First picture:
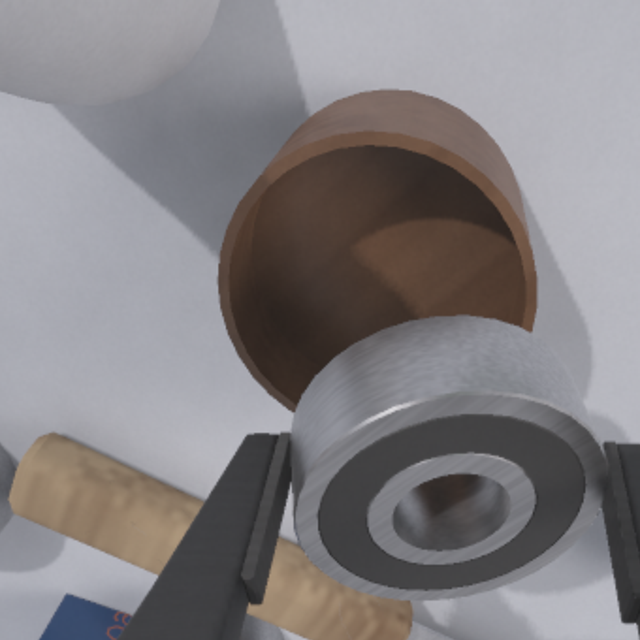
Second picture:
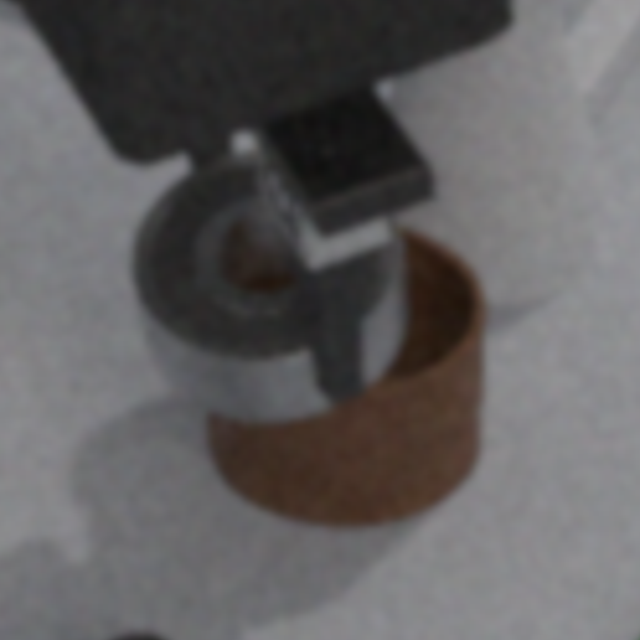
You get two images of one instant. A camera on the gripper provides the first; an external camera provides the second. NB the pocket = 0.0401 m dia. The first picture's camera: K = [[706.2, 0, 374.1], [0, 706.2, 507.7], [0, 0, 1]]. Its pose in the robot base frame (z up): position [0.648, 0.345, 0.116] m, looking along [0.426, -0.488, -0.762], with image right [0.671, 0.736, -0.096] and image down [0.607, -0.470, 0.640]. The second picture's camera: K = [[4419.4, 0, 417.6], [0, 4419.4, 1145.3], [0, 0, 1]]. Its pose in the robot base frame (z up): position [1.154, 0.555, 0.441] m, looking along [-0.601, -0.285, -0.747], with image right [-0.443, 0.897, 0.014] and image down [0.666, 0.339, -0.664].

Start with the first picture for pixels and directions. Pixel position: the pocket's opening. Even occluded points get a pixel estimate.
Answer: x=375, y=307

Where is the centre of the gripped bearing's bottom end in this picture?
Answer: x=434, y=438

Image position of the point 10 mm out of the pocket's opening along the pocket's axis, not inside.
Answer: x=367, y=341

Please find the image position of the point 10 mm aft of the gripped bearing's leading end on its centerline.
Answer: x=446, y=492

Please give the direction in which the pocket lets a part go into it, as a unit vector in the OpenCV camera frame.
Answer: [0.10, -0.64, 0.76]

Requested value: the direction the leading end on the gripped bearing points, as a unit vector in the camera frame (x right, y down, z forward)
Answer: [-0.10, -0.76, 0.64]

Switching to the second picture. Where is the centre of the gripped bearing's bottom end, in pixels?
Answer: x=274, y=312

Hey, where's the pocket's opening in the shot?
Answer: x=345, y=304

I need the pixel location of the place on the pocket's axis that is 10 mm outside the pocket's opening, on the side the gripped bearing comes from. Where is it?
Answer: x=345, y=250

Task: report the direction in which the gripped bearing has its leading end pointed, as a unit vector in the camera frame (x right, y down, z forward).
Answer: [0.07, 0.46, 0.88]

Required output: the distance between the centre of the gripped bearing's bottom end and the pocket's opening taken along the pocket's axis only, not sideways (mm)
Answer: 9

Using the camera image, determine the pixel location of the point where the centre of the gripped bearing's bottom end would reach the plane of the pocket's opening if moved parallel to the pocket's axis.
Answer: x=275, y=361

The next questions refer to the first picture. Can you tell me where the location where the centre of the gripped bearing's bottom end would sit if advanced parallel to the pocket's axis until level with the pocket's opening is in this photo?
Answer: x=436, y=403

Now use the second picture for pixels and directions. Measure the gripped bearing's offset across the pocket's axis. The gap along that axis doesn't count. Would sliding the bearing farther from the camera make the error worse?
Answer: No

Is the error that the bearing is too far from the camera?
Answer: No

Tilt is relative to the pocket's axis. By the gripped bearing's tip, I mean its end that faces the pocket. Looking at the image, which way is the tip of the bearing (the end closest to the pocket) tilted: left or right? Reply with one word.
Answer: right

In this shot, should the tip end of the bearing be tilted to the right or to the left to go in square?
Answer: It should be tilted to the left.

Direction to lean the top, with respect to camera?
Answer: Away from the camera.

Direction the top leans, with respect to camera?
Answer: Toward the camera.
